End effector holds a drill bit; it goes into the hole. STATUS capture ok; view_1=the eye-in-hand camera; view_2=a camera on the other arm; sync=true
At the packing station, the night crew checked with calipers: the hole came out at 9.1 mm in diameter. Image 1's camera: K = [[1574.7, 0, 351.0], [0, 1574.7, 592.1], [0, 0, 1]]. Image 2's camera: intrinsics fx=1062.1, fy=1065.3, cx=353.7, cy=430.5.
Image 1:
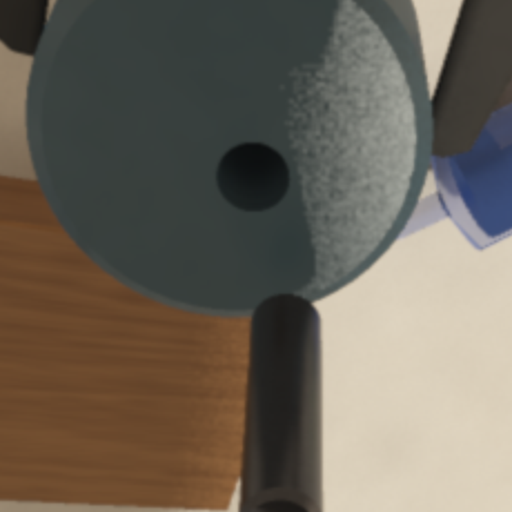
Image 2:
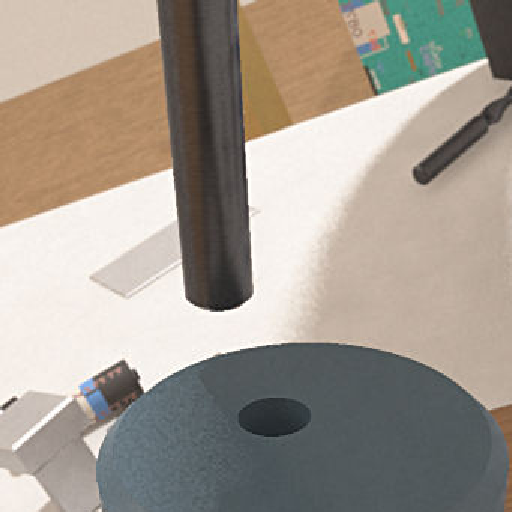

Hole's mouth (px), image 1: (253, 177)
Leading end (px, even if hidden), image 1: (286, 322)
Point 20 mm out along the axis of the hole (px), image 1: (247, 250)
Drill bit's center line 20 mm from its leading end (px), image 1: (284, 407)
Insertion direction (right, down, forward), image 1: [-0.02, -0.62, 0.78]
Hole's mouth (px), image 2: (274, 416)
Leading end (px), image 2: (219, 299)
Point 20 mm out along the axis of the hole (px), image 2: (267, 266)
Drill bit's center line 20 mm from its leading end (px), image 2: (208, 146)
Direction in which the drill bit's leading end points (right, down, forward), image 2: [0.00, 0.84, 0.55]
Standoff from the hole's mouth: 9 mm
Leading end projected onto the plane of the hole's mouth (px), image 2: (224, 362)
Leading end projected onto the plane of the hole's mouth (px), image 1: (287, 287)

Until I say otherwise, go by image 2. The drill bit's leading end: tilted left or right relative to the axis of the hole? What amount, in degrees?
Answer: 0°

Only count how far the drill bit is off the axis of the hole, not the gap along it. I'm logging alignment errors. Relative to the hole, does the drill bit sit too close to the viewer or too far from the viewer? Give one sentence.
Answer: It sits too far from the viewer.

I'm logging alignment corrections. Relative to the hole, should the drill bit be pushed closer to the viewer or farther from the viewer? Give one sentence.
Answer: It should be pushed closer to the viewer.
